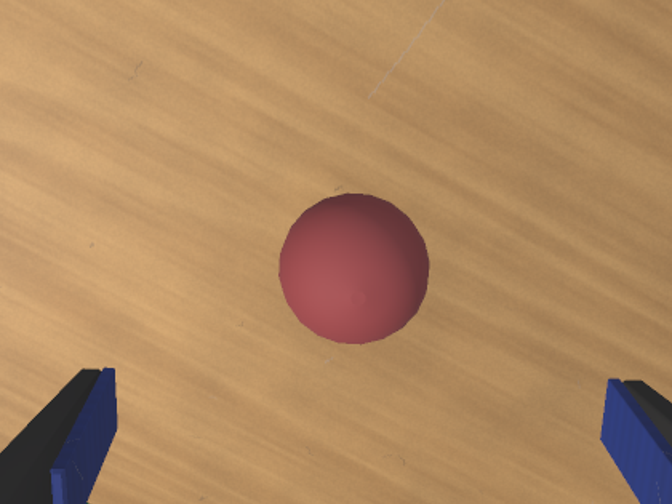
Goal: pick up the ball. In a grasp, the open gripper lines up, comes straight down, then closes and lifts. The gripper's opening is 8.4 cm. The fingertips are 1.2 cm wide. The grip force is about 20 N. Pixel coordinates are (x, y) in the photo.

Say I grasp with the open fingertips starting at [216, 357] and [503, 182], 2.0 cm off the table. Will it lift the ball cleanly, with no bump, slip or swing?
Yes.
